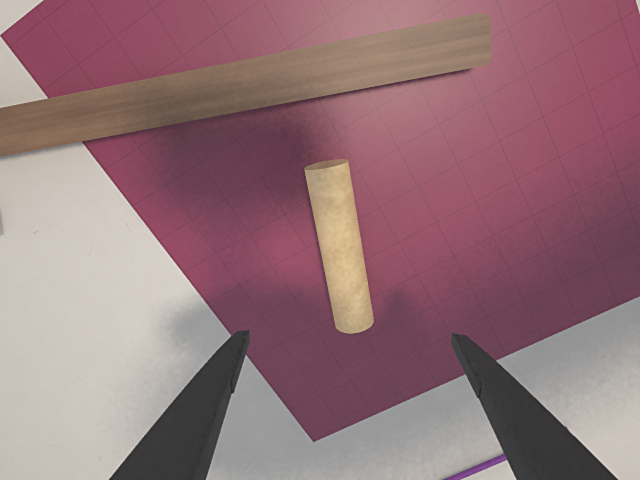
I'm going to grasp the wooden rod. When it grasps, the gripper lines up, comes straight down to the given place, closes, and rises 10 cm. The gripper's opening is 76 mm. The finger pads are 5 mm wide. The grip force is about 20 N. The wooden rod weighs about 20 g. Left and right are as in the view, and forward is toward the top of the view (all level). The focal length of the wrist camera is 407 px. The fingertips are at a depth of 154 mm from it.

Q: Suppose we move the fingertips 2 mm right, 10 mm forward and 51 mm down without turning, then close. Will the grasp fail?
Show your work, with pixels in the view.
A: Open fingertips: (272, 258) and (428, 260)
Their height above the table: 26 mm
Way in: clear.
Between the pads: nothing. They close 4 mm short of it.
Answer: Yes
